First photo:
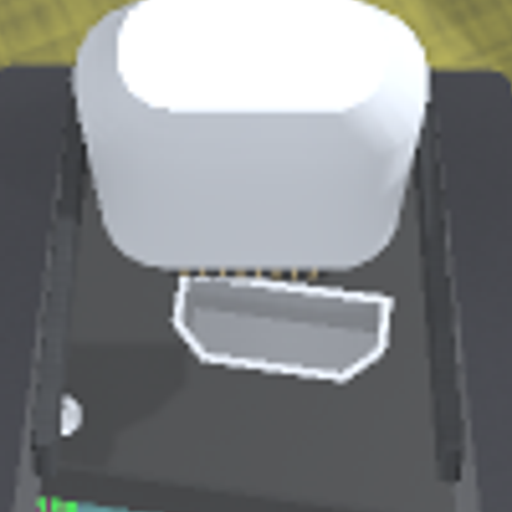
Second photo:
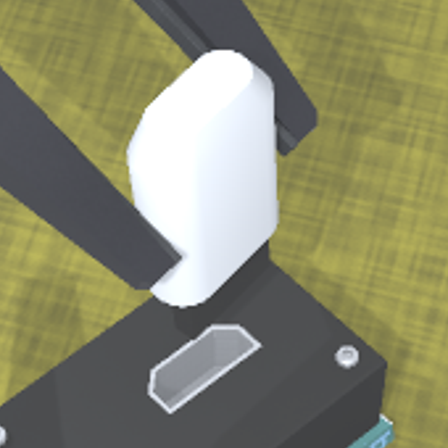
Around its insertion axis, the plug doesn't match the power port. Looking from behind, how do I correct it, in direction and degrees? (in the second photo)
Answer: Clockwise by 8°
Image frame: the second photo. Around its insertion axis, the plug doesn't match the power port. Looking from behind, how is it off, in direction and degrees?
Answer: Counter-clockwise by 8°
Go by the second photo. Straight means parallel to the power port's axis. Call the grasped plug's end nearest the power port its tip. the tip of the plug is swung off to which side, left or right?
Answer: right
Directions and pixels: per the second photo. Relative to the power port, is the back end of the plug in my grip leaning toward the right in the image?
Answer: No
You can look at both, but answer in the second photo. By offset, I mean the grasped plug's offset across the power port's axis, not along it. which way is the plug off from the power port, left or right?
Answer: right
